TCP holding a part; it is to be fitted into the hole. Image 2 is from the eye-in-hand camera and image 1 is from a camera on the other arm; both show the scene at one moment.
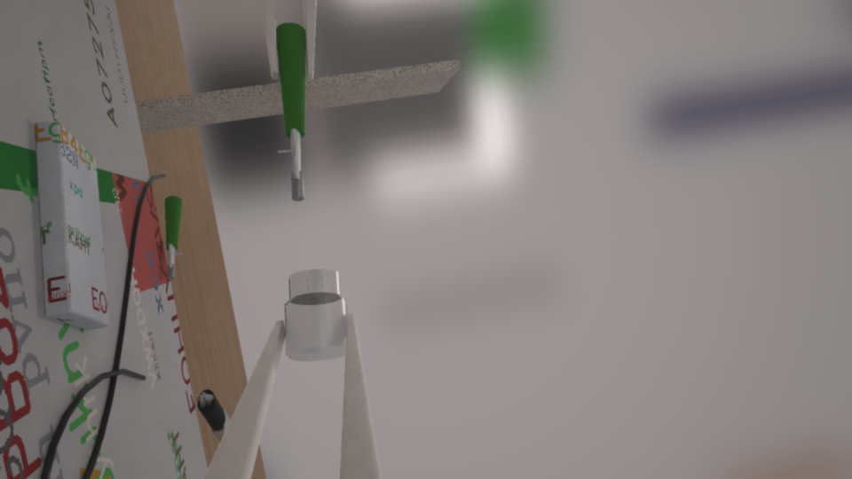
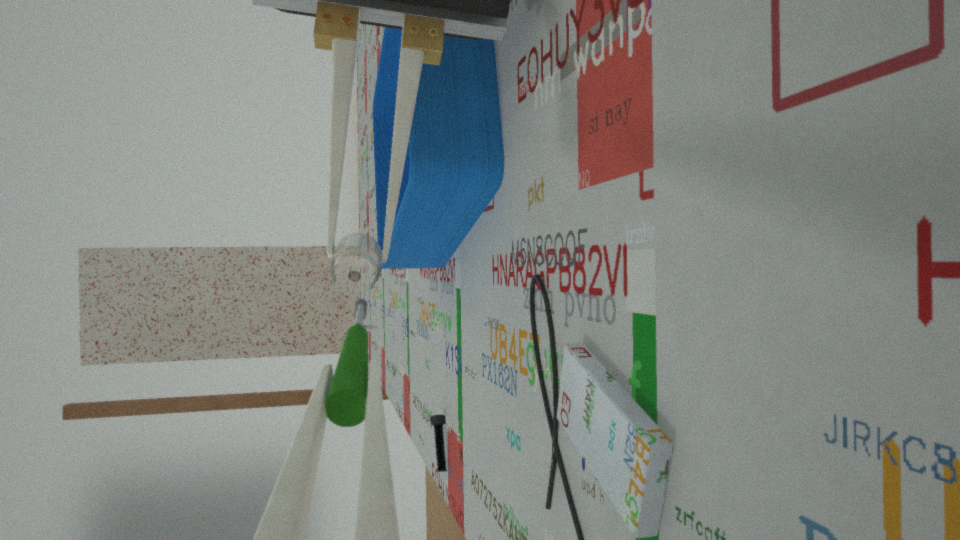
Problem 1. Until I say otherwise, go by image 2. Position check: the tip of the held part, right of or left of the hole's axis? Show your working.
Tip at (361, 304), hole at (354, 276)
Gap along the axis ≈ 25.4 mm
Pushed straight in, it lands at (365, 275)
Its miss has a component of 10.6 px right
Scale that way ≈ 2.86 px/mm
Offset = 10.6 / 2.86 = 3.7 mm
=> Right
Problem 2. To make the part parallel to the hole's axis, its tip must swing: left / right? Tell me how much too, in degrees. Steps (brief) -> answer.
Tip at (361, 304)
50 mm back along its center line: (350, 381)
If it were straight, that would be at (350, 384)
The difference has a component of 0.1 px left
At about 4.08 px/mm, that's 0.1 / 4.08 = 0.0 mm
Its back end leans asin(0.0 / 50) = 0° that way
=> 0°
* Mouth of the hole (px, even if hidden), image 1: (314, 276)
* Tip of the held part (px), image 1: (298, 199)
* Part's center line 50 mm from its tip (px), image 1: (291, 62)
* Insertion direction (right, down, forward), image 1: [0.11, 0.94, -0.32]
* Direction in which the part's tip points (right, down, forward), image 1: [0.11, 0.95, -0.31]
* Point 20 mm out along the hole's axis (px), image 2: (350, 298)
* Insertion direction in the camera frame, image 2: [-0.11, -0.35, 0.93]
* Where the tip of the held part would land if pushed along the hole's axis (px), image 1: (301, 277)
